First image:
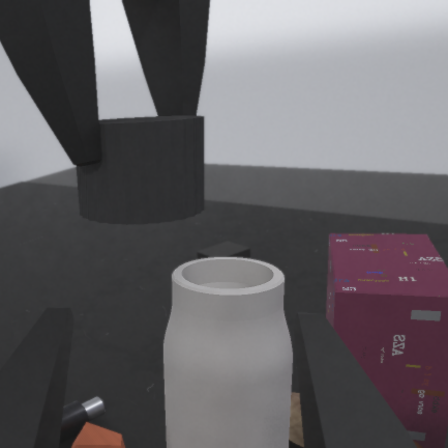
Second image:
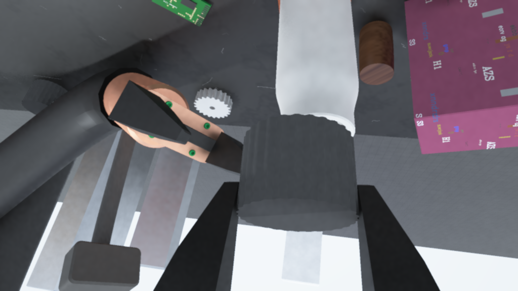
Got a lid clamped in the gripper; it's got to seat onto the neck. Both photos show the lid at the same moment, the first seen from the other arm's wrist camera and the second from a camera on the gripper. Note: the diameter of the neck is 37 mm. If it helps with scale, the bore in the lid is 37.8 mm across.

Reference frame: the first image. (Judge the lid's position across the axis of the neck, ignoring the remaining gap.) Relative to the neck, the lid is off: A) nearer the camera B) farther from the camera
B
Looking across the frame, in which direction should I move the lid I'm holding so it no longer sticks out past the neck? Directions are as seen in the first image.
To the right.
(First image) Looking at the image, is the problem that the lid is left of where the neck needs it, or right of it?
It's left of it.
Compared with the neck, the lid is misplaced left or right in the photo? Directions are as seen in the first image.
Left
